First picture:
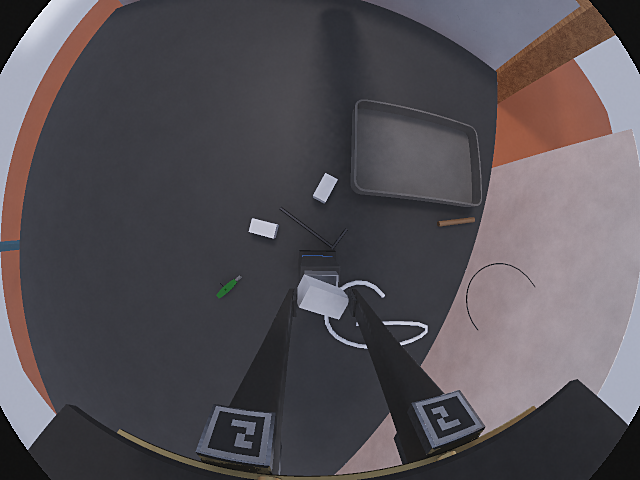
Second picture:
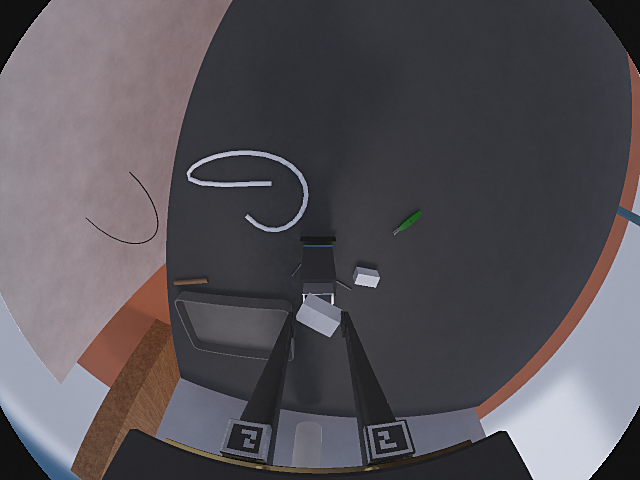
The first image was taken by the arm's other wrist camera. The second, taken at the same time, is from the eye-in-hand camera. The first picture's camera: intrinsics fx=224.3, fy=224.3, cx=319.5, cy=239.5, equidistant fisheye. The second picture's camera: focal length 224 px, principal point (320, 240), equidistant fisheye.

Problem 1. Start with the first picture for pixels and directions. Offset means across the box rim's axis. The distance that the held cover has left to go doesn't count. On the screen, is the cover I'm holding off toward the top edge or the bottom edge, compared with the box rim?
bottom

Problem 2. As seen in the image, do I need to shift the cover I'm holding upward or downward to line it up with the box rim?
upward

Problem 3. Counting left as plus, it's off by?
3.1 mm

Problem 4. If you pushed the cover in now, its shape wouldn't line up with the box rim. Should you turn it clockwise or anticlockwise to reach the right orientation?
Turn it anticlockwise.

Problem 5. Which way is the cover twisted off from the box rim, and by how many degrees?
Clockwise, 25°

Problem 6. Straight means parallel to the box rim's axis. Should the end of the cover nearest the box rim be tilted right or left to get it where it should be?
right

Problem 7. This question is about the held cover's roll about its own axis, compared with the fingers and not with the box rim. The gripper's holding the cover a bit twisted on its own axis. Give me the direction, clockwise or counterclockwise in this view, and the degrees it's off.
Clockwise, 26°

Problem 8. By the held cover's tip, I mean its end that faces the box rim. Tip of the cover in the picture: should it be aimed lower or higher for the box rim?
lower

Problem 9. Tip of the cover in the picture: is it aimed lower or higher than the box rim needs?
higher
